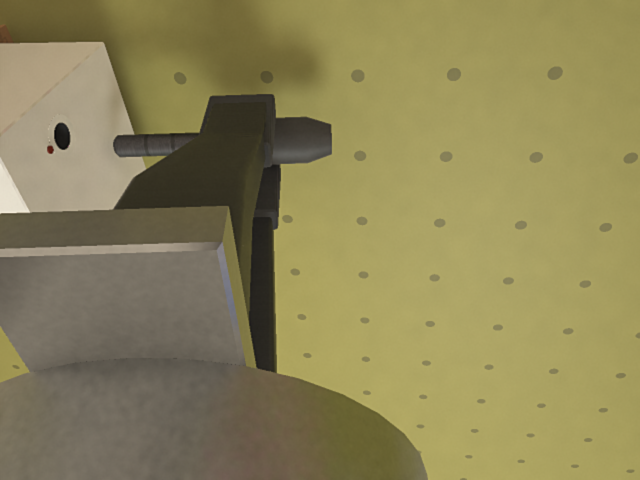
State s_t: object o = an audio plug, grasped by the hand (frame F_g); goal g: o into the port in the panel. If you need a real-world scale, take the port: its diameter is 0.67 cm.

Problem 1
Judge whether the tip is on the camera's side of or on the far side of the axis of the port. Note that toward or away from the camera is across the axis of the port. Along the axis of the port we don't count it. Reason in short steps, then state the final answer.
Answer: Tip at (116, 146), port at (62, 136)
Gap along the axis ≈ 2.1 mm
Pushed straight in, it lands at (109, 146)
Its miss has a component of 46.2 px away from the camera
Scale that way ≈ 2.14 px/mm
Offset = 46.2 / 2.14 = 21.6 mm
Answer: far side

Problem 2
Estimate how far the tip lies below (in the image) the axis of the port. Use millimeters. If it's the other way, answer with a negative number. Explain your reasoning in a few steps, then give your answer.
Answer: Tip at (116, 146), port at (62, 136)
Gap along the axis ≈ 2.1 mm
Pushed straight in, it lands at (109, 146)
Its miss has a component of 9.4 px down in the image
Scale that way ≈ 3.82 px/mm
Offset = 9.4 / 3.82 = 2.5 mm
Answer: 2.5

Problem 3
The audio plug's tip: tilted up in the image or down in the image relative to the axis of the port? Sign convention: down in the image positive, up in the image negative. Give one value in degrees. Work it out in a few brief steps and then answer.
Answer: Tip at (116, 146)
50 mm back along its center line: (290, 140)
If it were straight, that would be at (287, 148)
The difference has a component of 7.8 px up in the image
At about 3.64 px/mm, that's 7.8 / 3.64 = 2.1 mm
Its back end leans asin(2.1 / 50) = 2° that way, so its tip points down in the image
Answer: 2

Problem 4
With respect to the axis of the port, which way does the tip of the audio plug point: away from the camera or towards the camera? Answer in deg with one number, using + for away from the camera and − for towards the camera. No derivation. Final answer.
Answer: -9
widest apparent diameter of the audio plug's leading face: 16 px
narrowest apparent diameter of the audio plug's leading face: 6 px
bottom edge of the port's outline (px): (63, 150)
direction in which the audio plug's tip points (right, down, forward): [-1.00, 0.03, 0.00]
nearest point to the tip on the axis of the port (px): (70, 136)
